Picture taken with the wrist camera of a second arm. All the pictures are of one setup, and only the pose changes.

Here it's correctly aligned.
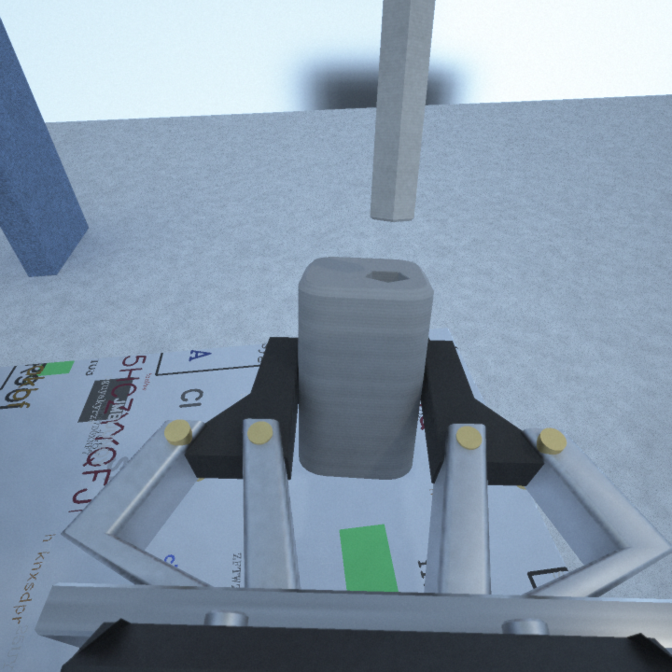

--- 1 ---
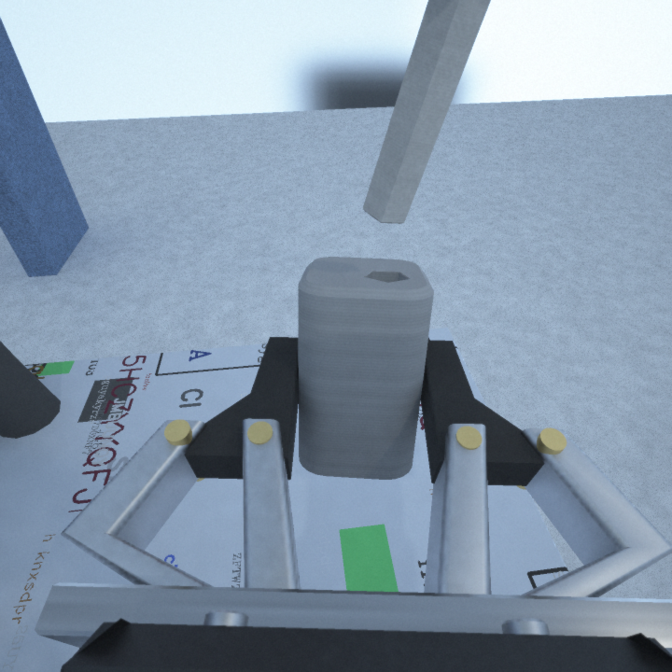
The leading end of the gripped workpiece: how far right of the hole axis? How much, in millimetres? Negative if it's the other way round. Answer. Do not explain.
-2

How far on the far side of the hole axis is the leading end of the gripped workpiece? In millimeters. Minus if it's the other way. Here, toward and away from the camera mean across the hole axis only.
0

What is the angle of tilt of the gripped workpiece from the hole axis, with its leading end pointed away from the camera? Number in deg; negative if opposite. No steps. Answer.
+16

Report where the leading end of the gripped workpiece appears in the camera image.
(383, 215)

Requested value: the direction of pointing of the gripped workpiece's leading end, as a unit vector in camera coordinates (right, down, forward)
[-0.25, 0.73, 0.63]

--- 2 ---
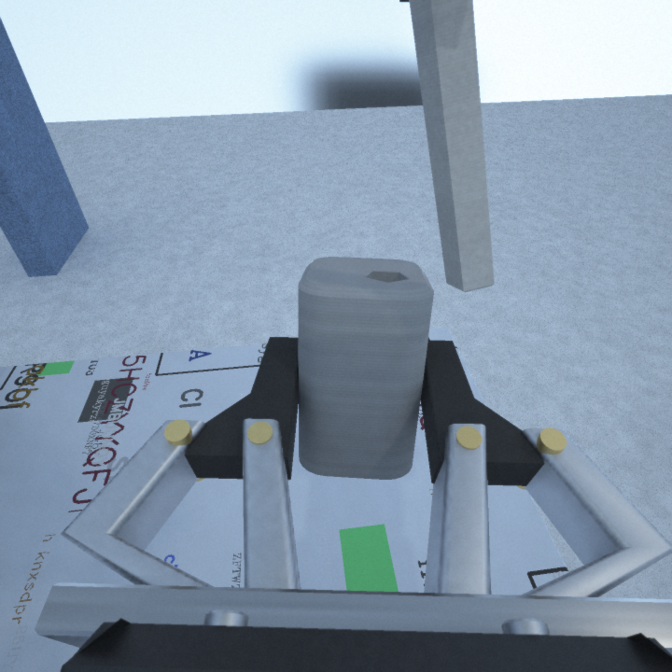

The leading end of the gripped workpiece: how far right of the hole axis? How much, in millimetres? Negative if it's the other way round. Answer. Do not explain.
+16

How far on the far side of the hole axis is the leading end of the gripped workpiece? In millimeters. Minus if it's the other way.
-9

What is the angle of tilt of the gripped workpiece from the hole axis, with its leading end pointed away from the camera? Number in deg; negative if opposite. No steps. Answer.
+9

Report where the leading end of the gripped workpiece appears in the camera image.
(472, 282)

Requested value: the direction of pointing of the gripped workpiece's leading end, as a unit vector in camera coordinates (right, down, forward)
[0.24, 0.85, 0.47]

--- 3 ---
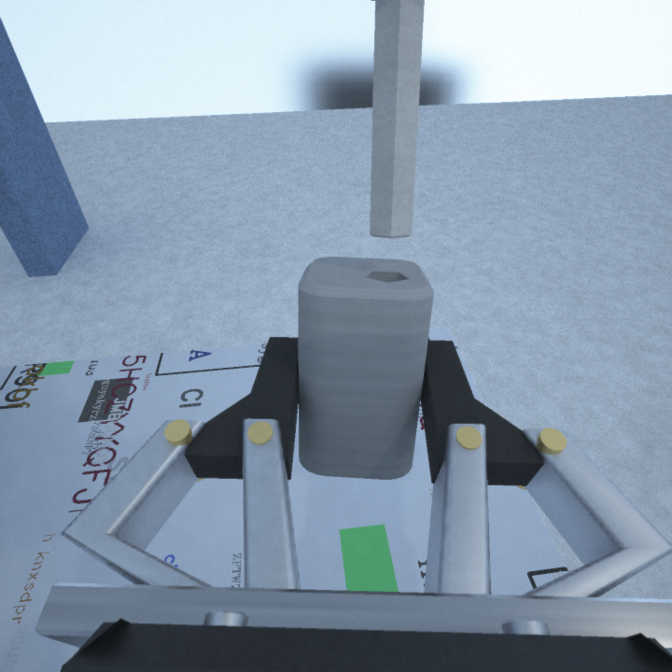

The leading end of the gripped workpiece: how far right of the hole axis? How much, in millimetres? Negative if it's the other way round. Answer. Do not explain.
0

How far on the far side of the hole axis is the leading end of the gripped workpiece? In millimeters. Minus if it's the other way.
+3

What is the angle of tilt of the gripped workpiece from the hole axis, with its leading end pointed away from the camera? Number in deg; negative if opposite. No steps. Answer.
-3

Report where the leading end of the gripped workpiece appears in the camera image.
(390, 236)

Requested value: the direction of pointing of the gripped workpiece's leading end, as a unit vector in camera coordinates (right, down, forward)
[0.00, 0.94, 0.34]

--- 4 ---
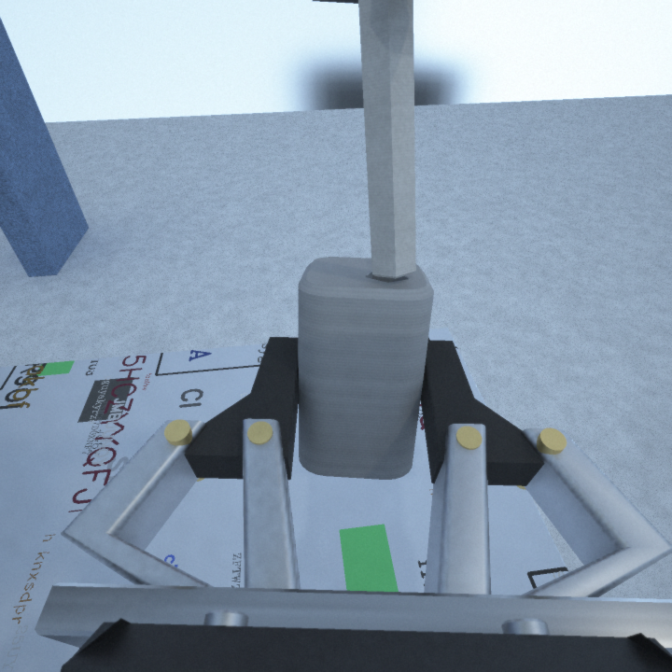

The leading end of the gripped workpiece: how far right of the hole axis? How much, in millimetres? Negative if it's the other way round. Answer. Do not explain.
+1

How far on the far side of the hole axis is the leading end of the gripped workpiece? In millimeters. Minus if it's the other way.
-4

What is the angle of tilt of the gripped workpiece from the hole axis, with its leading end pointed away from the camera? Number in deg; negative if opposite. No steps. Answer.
+1

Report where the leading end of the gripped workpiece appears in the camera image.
(393, 273)

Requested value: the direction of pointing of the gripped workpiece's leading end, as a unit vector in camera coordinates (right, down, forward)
[0.08, 0.92, 0.39]

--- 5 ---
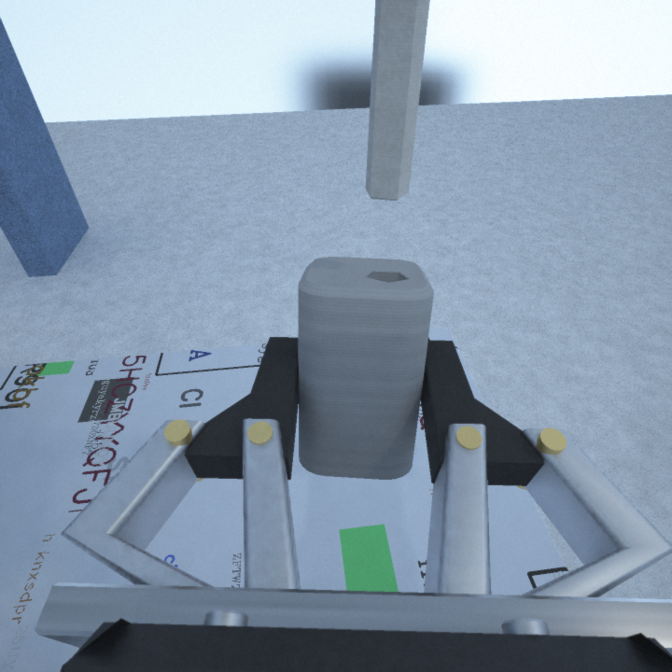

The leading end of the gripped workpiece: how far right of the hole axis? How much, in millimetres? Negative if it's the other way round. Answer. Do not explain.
-1

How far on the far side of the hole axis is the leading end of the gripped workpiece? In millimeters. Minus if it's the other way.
0

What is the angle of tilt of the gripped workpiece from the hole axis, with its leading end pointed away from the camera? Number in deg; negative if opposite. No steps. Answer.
+13

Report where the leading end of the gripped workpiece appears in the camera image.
(385, 194)

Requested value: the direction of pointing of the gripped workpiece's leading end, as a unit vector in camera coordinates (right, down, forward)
[-0.01, 0.81, 0.59]

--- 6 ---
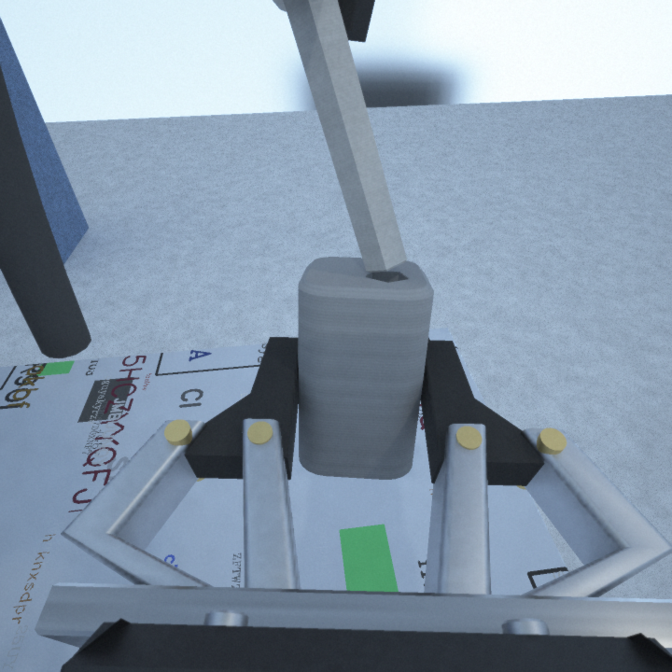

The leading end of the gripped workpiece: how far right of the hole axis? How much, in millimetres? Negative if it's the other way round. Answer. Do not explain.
0

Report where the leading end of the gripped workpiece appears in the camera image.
(387, 266)

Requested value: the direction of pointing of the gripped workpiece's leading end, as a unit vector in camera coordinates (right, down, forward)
[0.31, 0.88, 0.36]

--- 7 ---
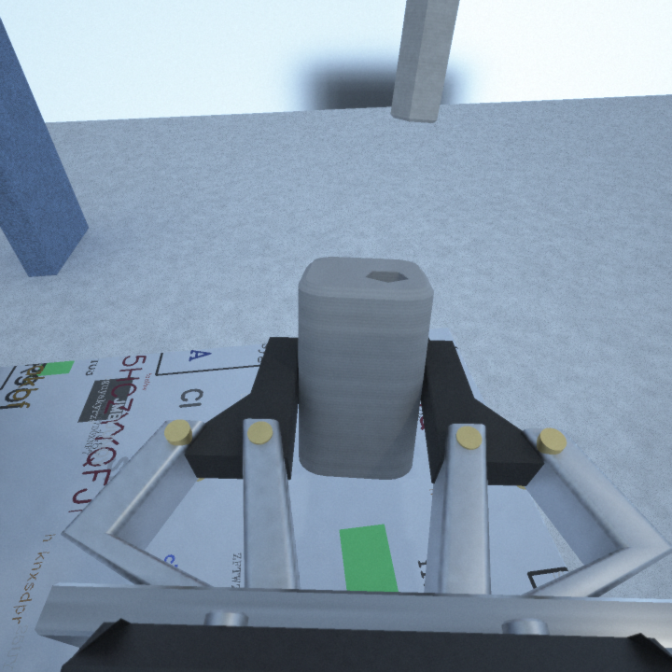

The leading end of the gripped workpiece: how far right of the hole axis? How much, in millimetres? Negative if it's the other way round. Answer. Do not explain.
+3

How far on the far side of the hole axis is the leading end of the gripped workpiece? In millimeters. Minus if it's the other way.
+1

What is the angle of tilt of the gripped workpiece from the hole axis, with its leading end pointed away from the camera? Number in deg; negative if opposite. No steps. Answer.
+9

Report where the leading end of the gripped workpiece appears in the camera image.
(414, 120)

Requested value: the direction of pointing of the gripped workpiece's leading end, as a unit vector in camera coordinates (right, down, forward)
[-0.09, 0.84, 0.54]
